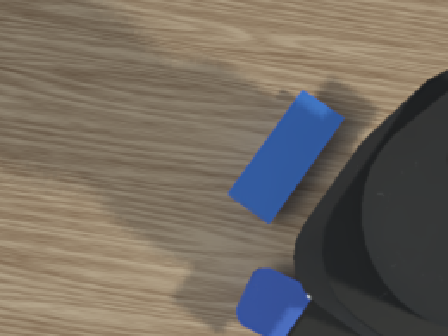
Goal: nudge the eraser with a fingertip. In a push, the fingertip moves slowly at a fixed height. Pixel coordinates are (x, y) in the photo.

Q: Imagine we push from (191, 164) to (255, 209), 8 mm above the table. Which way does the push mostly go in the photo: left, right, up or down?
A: right

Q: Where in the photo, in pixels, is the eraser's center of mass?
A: (285, 157)

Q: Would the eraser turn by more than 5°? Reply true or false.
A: true
